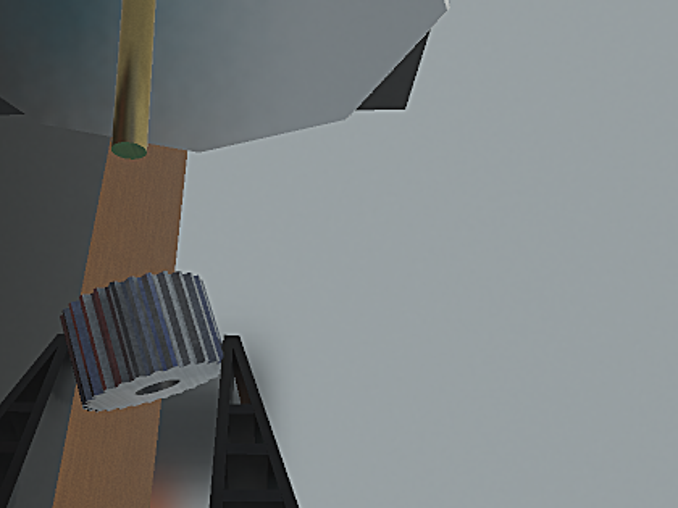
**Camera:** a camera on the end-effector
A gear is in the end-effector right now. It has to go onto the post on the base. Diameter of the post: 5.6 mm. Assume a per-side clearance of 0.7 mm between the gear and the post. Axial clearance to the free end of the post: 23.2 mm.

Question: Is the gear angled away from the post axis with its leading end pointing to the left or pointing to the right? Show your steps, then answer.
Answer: Leading end at (133, 301)
10 mm back along its center line: (150, 361)
If it were straight, that would be at (129, 364)
The difference has a component of 20.4 px to the right
At about 6.66 px/mm, that's 20.4 / 6.66 = 3.1 mm
Its tail end leans asin(3.1 / 10) = 18° that way, so its leading end points to the left
=> Left
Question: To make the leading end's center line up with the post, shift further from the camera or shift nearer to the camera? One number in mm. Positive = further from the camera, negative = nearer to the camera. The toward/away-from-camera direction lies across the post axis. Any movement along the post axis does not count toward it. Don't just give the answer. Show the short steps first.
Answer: Leading end at (133, 301), post at (129, 150)
Gap along the axis ≈ 23.2 mm
Pushed straight on, it lands at (141, 166)
Its miss has a component of 14.5 px further from the camera
Scale that way ≈ 2.88 px/mm
Offset = 14.5 / 2.88 = 5.0 mm
=> -5.0
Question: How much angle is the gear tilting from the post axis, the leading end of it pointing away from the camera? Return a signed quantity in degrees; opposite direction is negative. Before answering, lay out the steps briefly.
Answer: If it were straight, the gear would be seen about 75° from end-on
It's seen about 72° from end-on
Its tail end leans 75 - 72 = 3° nearer to the camera, so its leading end points further from the camera
=> +3
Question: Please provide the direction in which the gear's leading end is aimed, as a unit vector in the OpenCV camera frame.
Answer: [-0.31, -0.92, 0.25]
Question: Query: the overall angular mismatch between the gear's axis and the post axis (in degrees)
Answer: 18°
